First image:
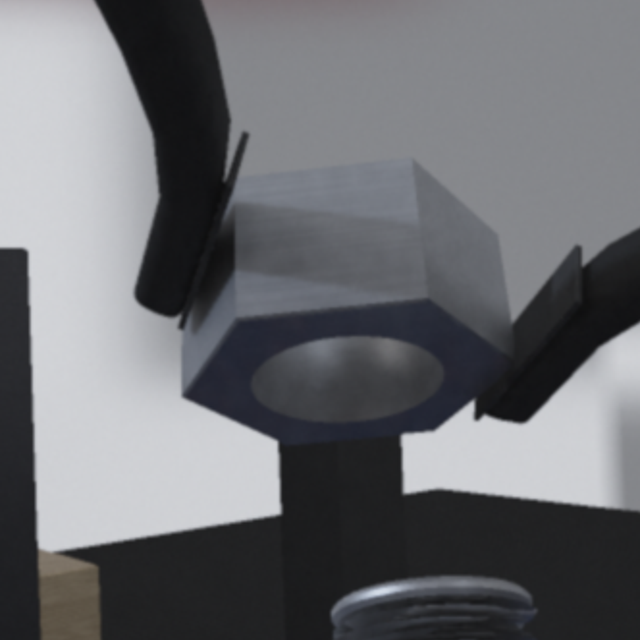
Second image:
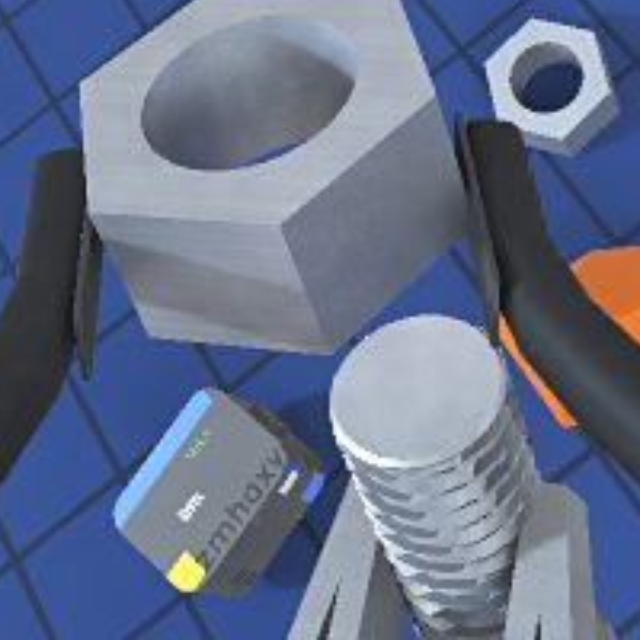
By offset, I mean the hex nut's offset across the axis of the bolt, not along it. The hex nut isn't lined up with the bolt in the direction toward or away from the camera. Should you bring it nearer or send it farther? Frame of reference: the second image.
Nearer
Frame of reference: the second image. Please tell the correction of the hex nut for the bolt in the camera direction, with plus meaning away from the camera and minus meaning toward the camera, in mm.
-4.1 mm
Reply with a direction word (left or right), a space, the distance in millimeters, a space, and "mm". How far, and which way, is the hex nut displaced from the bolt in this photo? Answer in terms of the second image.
left 5.1 mm
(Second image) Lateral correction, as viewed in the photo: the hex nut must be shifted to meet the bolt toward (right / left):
Right
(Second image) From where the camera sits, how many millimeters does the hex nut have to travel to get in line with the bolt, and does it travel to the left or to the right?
5.1 mm, to the right
